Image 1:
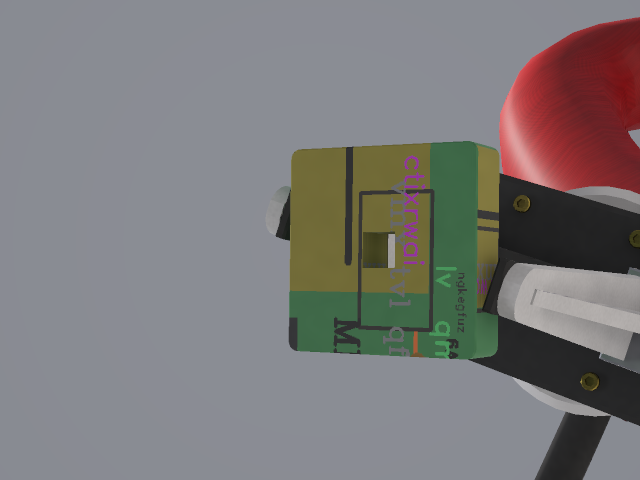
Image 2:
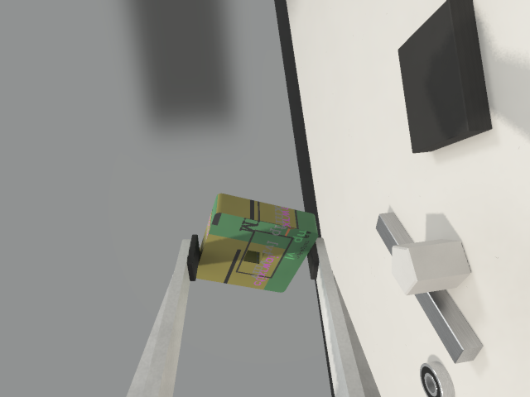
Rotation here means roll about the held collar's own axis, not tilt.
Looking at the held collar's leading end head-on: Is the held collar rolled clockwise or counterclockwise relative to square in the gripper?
counterclockwise

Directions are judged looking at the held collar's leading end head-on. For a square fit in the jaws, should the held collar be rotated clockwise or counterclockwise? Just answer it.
clockwise

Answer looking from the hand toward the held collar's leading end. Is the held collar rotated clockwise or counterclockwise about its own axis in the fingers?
clockwise

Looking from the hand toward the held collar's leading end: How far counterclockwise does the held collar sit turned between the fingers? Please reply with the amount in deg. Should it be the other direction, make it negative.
-17.2
